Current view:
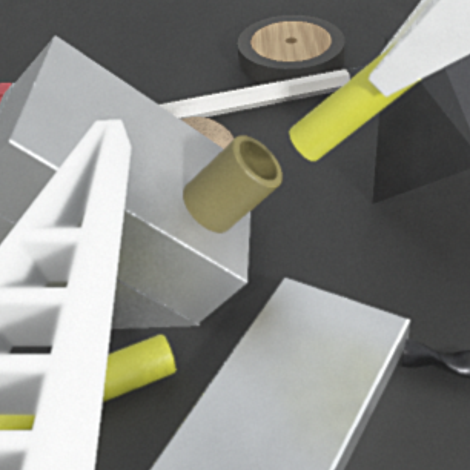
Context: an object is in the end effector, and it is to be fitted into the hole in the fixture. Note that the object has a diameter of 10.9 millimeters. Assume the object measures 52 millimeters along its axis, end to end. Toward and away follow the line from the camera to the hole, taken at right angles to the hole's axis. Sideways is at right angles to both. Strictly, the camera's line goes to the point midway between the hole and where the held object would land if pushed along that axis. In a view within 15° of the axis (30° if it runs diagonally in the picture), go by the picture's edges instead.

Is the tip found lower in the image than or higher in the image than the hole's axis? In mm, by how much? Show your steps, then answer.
Tip at (304, 143), hole at (258, 160)
Gap along the axis ≈ 16.7 mm
Pushed straight in, it lands at (263, 180)
Its miss has a component of 18.2 px down in the image
Scale that way ≈ 3.63 px/mm
Offset = 18.2 / 3.63 = 5.0 mm
Answer: 5.0 mm lower

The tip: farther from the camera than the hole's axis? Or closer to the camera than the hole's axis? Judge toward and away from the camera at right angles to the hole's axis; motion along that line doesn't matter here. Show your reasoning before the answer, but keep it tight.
Tip at (304, 143), hole at (258, 160)
Gap along the axis ≈ 16.7 mm
Pushed straight in, it lands at (263, 180)
Its miss has a component of 10.4 px closer to the camera
Scale that way ≈ 1.77 px/mm
Offset = 10.4 / 1.77 = 5.9 mm
Answer: Closer

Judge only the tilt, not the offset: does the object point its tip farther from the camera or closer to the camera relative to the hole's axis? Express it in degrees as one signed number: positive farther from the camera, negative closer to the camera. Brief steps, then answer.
Tip at (304, 143)
20 mm back along its center line: (359, 99)
If it were straight, that would be at (356, 96)
The difference has a component of 0.0 px farther from the camera
At about 1.41 px/mm, that's 0.0 / 1.41 = 0.0 mm
Its tail end leans asin(0.0 / 20) = 0° that way
Answer: 0

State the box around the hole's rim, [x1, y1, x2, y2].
[239, 140, 277, 180]

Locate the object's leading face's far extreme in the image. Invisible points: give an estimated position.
(310, 137)

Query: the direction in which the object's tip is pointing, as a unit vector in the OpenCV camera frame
[-0.72, 0.57, 0.40]

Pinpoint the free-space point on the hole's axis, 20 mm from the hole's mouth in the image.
(306, 116)
